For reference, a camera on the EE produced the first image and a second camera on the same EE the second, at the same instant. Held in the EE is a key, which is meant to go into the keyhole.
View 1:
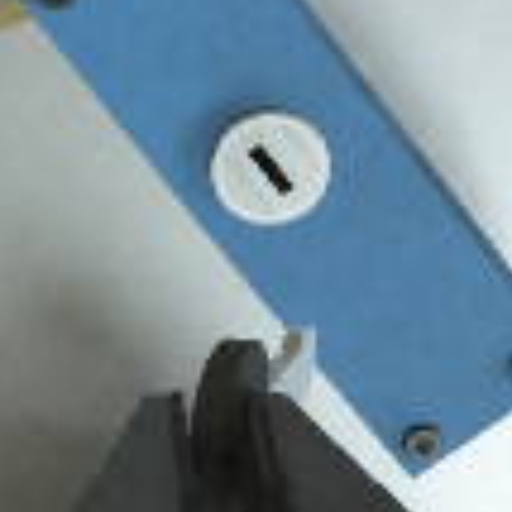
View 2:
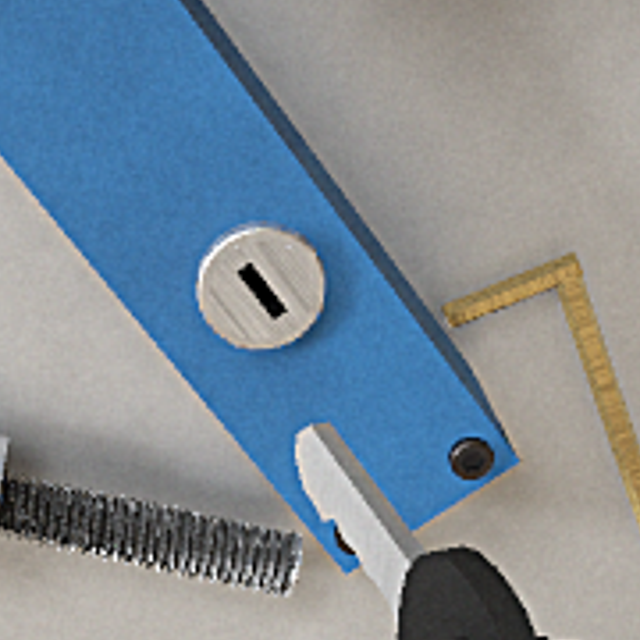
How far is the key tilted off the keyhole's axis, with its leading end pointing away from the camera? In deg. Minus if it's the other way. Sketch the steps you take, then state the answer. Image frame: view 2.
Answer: Leading end at (305, 443)
30 mm back along its center line: (431, 620)
If it were straight, that would be at (340, 587)
The difference has a component of 62.7 px away from the camera
At about 9.4 px/mm, that's 62.7 / 9.4 = 6.7 mm
Its tail end leans asin(6.7 / 30) = 13° that way, so its leading end points toward the camera
Answer: -13
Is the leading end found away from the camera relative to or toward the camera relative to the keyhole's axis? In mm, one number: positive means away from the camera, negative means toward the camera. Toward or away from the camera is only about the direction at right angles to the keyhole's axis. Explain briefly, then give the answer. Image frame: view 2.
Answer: View 2: leading end at (305, 443), keyhole at (262, 291)
View 1: leading end at (306, 349), keyhole at (270, 170)
Let g be the gap along the axis, d the offset away from view 2's camera, and s the offset to the right in view 2
s ≈ 0.9 mm
In view 2 it looks 16.8 mm out along the axis: 0.35 g + 0.94 d - 0.01 s = 16.8
In view 1 it looks 22.0 mm out along the axis: 0.33 g - 0.94 d = 22.0
Solving: g = 57.1 mm, d = -3.4 mm
Answer: -3.4
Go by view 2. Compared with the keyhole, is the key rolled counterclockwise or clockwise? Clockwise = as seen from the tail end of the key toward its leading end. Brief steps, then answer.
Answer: Across its leading end, its midline runs from (295, 444) to (315, 441)
Matched to the keyhole, that would run from (297, 449) to (313, 436)
So it's rolled about 37° clockwise
Answer: clockwise
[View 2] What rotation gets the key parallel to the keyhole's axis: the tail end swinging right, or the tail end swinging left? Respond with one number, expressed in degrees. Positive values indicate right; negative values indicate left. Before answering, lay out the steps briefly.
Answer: Leading end at (305, 443)
30 mm back along its center line: (431, 620)
If it were straight, that would be at (340, 587)
The difference has a component of 81.8 px right
At about 11.13 px/mm, that's 81.8 / 11.13 = 7.3 mm
Its tail end leans asin(7.3 / 30) = 14° that way, so its leading end points left
Answer: -14
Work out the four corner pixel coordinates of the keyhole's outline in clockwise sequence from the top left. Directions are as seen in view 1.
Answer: (246, 152), (259, 142), (295, 187), (281, 196)
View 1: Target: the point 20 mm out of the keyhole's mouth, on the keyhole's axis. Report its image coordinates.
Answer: (282, 215)
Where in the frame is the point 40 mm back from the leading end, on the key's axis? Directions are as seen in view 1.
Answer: (223, 458)
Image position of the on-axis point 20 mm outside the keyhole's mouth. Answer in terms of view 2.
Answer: (274, 343)
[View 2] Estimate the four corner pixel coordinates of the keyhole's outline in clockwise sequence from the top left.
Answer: (236, 272), (250, 261), (288, 310), (273, 320)
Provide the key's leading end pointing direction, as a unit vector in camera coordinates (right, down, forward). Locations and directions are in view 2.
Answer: [-0.31, -0.54, 0.78]
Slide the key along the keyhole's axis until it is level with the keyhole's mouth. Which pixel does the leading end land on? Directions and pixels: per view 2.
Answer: (263, 268)
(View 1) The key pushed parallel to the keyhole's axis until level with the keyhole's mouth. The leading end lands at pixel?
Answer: (270, 190)
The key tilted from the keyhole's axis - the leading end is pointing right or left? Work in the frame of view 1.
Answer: right
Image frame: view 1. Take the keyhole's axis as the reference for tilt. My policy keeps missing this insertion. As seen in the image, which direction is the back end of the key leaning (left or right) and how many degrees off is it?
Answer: Left, 14 degrees
